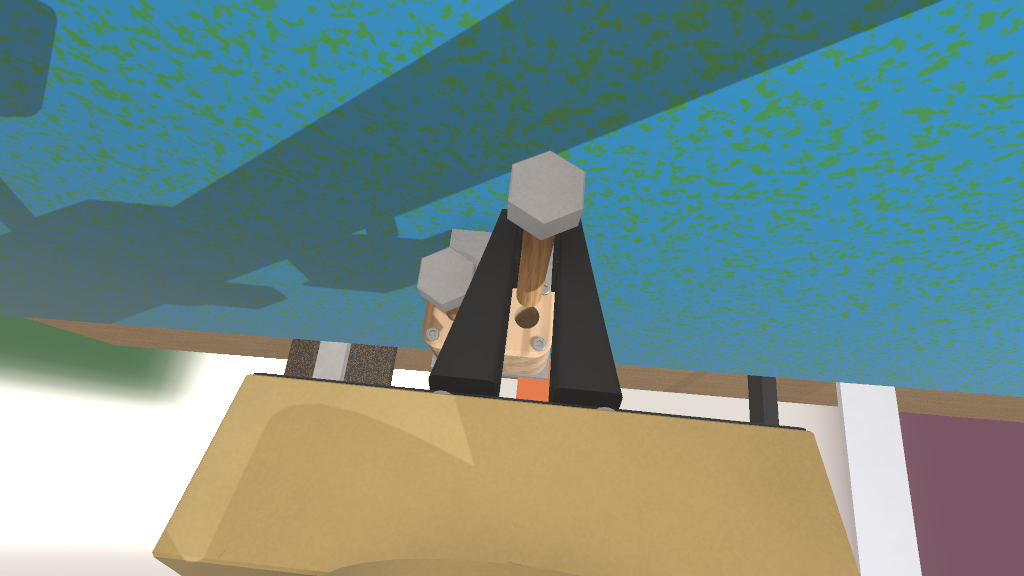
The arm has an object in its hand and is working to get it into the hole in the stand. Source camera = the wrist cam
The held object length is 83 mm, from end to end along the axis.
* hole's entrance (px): (526, 316)
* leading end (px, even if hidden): (528, 296)
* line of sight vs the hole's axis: 17°
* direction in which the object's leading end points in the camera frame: [-0.03, 0.37, 0.93]
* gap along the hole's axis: 17.2 mm
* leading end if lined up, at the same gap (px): (527, 304)
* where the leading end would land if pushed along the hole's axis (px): (527, 309)
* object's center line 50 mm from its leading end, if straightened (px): (531, 246)

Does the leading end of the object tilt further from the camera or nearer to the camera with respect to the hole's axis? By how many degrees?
nearer, 2°

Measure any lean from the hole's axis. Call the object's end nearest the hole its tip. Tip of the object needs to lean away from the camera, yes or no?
Yes

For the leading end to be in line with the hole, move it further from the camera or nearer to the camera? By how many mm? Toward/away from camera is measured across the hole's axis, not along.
nearer, 3.4 mm

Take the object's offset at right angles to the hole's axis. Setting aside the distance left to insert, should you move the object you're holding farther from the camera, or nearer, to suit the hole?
Nearer

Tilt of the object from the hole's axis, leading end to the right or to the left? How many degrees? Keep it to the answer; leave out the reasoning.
left, 2°

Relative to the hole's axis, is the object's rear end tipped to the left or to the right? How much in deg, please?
right, 2°
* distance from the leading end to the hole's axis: 3.4 mm
